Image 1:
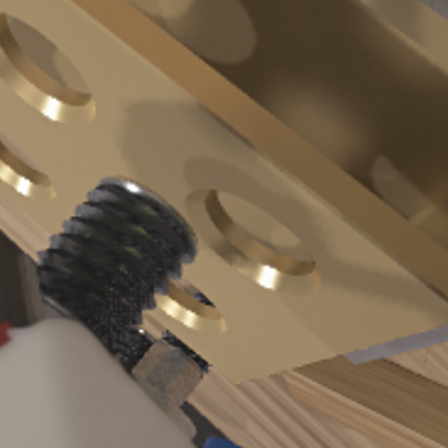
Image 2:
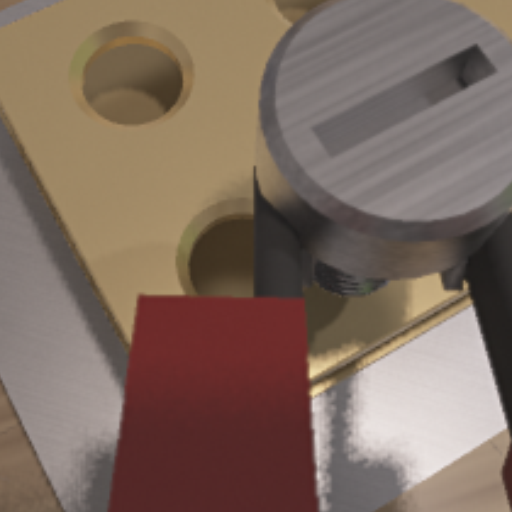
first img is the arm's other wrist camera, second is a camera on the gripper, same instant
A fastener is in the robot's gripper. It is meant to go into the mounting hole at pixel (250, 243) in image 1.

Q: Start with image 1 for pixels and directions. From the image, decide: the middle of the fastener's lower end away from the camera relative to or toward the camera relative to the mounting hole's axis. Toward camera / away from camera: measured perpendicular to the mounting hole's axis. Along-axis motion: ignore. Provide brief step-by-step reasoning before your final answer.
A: Image 1: tip at (150, 215), mounting hole at (250, 243)
Image 2: tip at (349, 248), mounting hole at (243, 260)
Let g be the gap along the axis, d the offset away from image 1's camera, and s the offset to the right in image 1
s ≈ -12.2 mm
In image 1 it looks 4.3 mm out along the axis: 0.92 g + 0.39 d + 0.02 s = 4.3
In image 2 it looks 15.2 mm across the axis (right is positive): -0.65 d - 0.76 s = 15.2
Solving: g = 8.8 mm, d = -9.1 mm
Answer: Toward
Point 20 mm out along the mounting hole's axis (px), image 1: (157, 356)
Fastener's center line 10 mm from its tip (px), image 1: (100, 275)
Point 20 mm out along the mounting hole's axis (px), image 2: (249, 214)
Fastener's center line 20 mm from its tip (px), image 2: (369, 194)
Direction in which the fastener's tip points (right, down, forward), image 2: [-0.03, 0.40, 0.92]
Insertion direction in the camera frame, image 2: [-0.04, 0.38, 0.93]
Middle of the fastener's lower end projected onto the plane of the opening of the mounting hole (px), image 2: (340, 266)
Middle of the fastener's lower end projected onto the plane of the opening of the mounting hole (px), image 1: (193, 163)
